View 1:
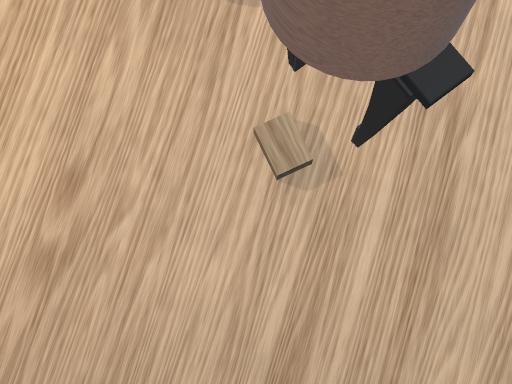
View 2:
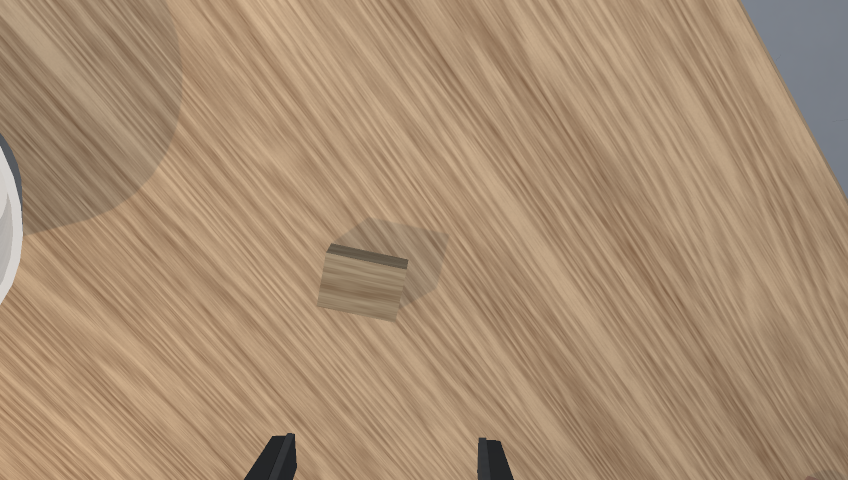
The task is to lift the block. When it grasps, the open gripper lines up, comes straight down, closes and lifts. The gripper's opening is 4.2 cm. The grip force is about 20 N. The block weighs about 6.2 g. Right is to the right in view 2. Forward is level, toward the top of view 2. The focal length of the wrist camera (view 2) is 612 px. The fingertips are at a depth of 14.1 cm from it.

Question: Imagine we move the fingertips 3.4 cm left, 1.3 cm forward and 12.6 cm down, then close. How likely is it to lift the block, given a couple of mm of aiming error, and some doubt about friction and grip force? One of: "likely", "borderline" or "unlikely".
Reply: unlikely

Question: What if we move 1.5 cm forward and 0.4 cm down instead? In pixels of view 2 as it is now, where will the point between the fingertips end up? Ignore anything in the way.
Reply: [387, 383]

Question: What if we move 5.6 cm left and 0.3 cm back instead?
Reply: [150, 458]

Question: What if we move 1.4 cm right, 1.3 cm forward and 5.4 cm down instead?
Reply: [446, 306]

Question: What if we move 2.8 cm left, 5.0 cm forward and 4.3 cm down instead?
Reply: [296, 195]

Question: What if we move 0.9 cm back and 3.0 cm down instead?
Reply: [396, 409]

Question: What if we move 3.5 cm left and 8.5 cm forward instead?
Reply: [197, 71]

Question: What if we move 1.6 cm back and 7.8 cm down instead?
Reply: [406, 352]
